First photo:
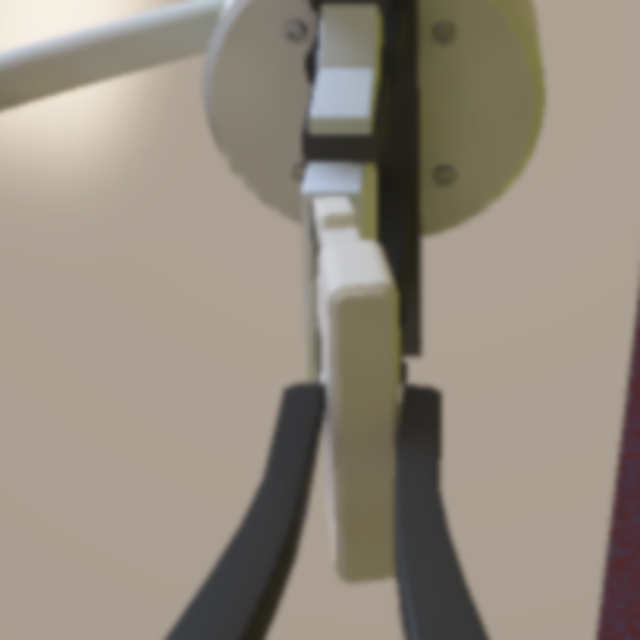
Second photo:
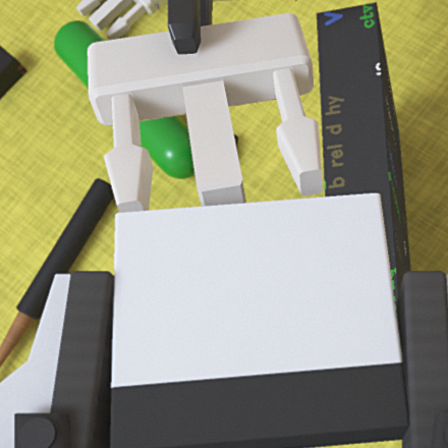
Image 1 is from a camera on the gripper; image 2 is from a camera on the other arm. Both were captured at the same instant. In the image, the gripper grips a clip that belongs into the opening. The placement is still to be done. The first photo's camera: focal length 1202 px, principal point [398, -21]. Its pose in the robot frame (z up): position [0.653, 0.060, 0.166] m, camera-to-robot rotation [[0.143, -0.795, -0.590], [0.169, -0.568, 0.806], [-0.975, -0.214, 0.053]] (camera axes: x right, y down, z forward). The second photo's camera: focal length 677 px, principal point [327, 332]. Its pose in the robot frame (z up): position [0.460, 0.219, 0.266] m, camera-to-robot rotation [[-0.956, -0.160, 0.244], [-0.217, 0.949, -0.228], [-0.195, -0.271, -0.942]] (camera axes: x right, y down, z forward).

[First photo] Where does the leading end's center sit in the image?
[334, 295]

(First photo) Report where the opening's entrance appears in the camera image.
[334, 304]

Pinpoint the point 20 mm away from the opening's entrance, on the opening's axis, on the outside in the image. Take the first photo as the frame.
[319, 382]

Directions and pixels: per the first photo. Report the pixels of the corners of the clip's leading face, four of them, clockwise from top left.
[313, 198], [349, 195], [354, 389], [319, 393]

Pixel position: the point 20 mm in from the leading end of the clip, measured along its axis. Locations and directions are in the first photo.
[349, 359]

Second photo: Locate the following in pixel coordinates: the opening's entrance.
[251, 219]

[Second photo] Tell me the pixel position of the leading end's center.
[222, 198]

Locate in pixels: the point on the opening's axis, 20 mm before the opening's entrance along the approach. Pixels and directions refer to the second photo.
[245, 112]

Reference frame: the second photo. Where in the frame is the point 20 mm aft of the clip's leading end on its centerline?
[208, 115]

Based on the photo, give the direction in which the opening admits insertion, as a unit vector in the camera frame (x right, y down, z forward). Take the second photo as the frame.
[0.09, 0.93, -0.35]

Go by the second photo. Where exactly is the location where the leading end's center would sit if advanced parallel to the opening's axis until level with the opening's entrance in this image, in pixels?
[224, 223]

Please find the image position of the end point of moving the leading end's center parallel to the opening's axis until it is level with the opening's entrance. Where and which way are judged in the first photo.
[337, 280]

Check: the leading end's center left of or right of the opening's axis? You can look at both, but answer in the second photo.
Left

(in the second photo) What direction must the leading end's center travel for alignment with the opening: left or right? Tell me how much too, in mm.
4.3 mm right

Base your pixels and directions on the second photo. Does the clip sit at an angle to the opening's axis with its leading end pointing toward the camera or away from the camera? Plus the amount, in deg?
13° toward

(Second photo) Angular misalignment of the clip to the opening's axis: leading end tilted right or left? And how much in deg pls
6° right

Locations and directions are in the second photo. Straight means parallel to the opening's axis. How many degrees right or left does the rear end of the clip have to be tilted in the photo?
6° right.

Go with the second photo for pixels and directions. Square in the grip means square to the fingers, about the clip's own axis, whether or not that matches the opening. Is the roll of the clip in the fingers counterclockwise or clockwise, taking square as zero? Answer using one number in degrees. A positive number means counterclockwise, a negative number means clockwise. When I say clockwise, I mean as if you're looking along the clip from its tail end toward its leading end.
+1

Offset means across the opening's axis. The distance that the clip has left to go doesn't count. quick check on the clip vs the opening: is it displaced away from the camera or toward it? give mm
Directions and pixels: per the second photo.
away from the camera, 1.0 mm

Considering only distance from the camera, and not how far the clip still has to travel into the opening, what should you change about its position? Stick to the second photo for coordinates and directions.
Move it closer to the camera

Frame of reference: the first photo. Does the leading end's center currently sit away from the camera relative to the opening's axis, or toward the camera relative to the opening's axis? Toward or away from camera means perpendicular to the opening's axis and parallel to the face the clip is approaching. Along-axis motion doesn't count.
Toward

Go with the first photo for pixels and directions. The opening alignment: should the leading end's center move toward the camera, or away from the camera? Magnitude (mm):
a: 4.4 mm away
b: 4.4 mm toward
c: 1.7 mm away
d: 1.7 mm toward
a
